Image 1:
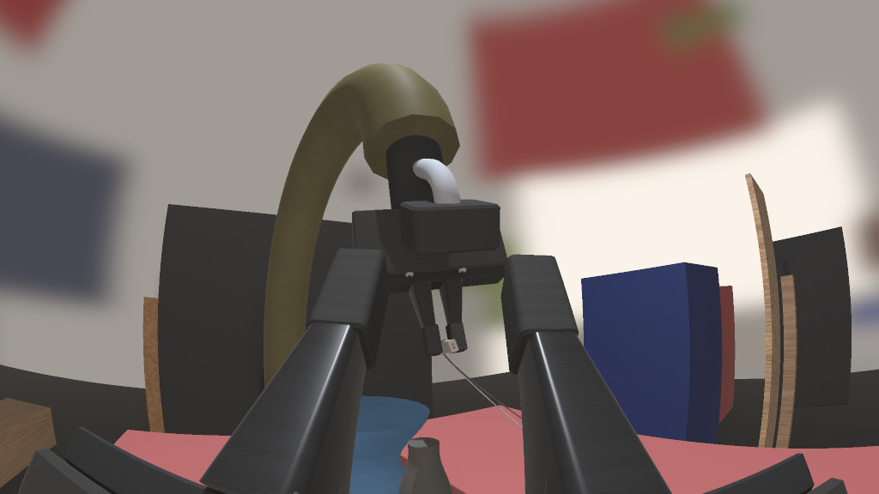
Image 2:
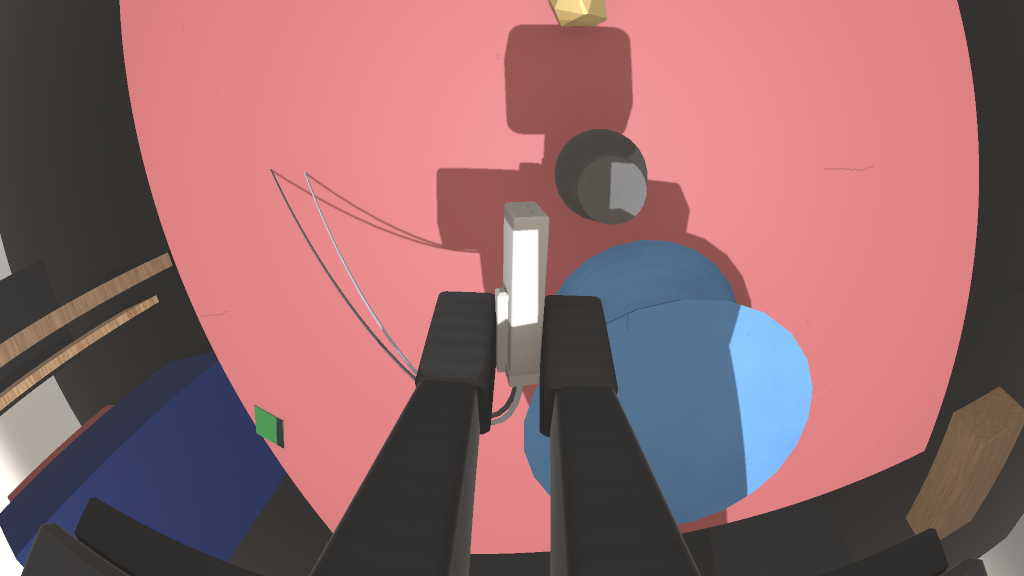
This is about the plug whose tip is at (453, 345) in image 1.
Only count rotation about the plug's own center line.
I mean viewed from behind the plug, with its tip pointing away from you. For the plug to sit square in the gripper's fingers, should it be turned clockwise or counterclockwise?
counterclockwise
